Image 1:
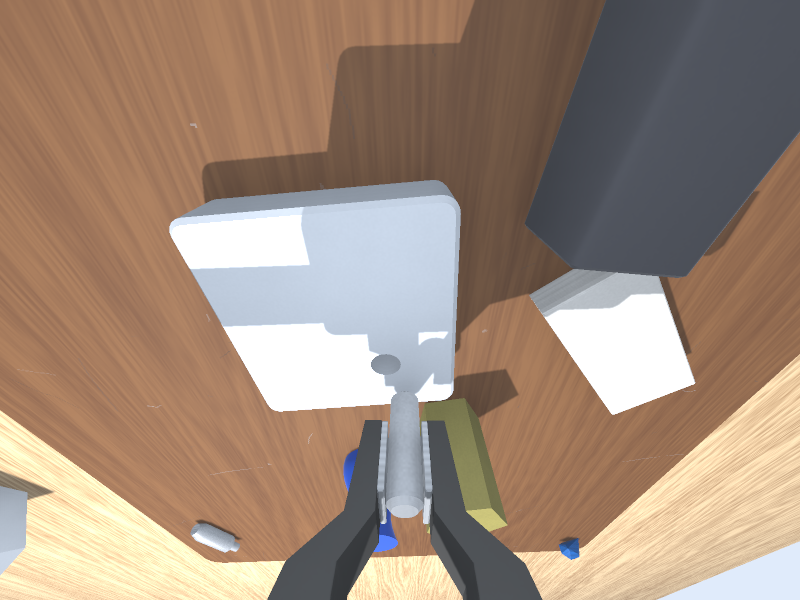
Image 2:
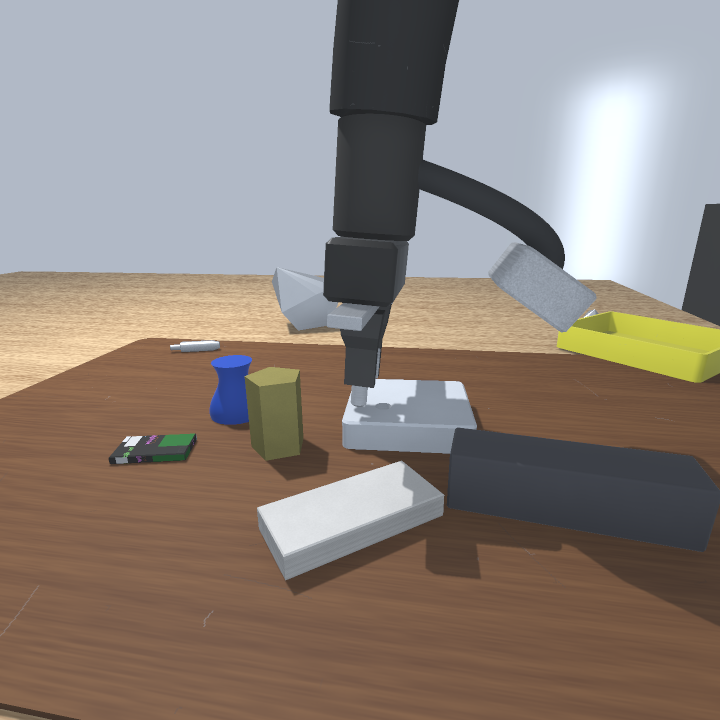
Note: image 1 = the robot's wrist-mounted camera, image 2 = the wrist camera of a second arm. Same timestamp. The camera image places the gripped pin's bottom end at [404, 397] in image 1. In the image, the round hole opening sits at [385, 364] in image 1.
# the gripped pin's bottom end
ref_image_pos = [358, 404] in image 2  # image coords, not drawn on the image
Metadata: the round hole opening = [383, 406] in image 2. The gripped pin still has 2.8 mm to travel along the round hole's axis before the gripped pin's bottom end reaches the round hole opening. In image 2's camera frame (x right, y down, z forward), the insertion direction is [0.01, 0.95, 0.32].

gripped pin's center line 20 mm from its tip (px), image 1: [404, 450]
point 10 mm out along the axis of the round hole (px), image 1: [385, 389]
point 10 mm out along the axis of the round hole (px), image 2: [383, 391]
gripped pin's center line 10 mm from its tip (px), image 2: [359, 389]
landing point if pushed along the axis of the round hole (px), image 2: [358, 408]
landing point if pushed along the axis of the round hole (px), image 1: [404, 391]

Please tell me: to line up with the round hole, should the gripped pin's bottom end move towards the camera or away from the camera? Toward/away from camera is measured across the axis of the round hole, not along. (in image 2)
away

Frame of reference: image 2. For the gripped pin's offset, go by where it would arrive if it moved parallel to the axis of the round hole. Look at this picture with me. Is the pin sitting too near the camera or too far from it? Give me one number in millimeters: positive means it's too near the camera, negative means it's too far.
+4.2 mm

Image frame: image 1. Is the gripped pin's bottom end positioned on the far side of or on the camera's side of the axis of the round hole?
far side

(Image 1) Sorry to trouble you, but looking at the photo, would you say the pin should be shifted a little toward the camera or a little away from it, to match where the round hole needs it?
toward
